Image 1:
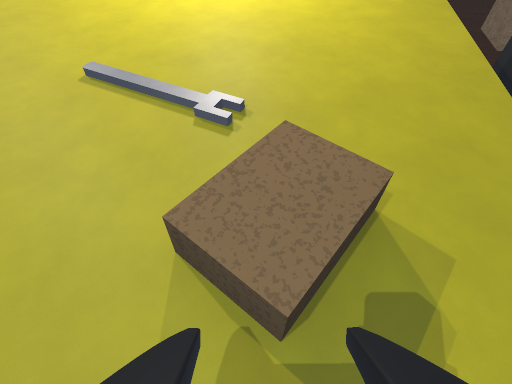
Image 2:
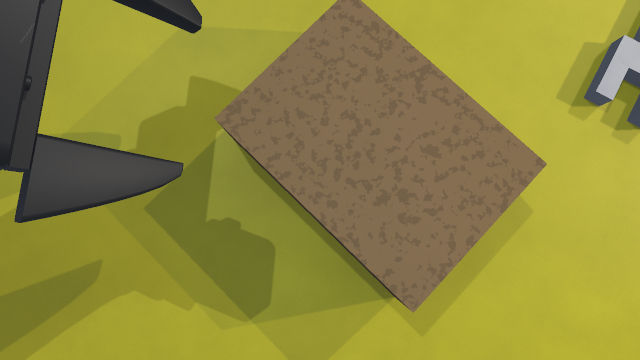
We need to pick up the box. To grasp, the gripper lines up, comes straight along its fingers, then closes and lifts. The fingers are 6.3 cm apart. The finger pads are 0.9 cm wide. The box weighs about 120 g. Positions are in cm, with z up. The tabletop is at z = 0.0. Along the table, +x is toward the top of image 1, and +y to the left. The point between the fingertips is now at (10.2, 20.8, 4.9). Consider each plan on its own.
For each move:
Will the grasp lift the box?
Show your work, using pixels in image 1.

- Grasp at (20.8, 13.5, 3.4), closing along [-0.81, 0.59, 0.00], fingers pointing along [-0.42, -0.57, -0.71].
Open fingertips: (352, 209) and (387, 157)
Their height above the table: 3.4 cm
Way in: a finger hits the box at (335, 193).
Answer: No

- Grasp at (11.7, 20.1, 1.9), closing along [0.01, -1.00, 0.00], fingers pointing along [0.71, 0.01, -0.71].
Open fingertips: (224, 323) and (341, 322)
Their height above the table: 1.9 cm
Way in: clear.
The fingers overlap it by 1.0 cm from their tips.
They meet a corner or a slope.
That's too steep for friction to hold.
Answer: No
